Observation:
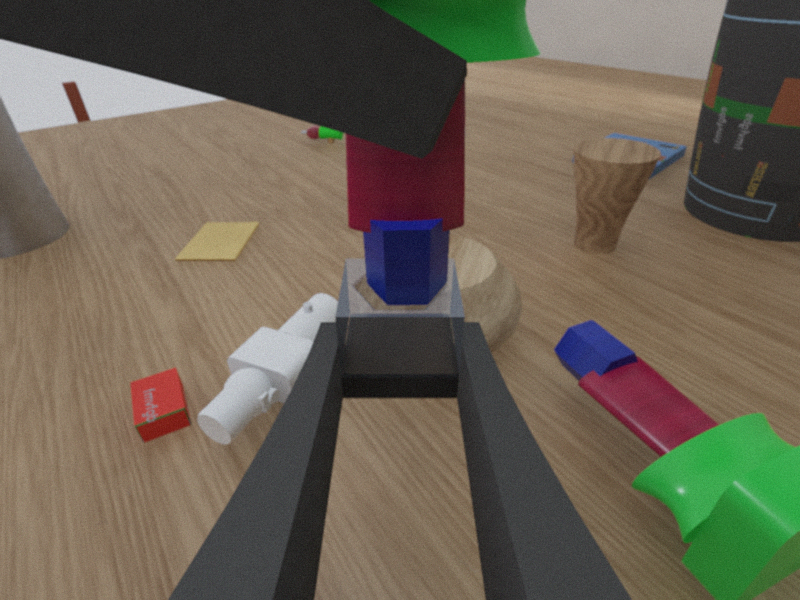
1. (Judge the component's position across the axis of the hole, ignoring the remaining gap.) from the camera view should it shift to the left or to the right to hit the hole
to the left
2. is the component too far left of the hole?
no
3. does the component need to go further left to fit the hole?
yes
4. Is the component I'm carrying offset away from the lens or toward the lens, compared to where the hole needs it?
It's offset toward the lens.
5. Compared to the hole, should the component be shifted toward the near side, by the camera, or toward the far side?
Toward the far side, 0.7 mm.
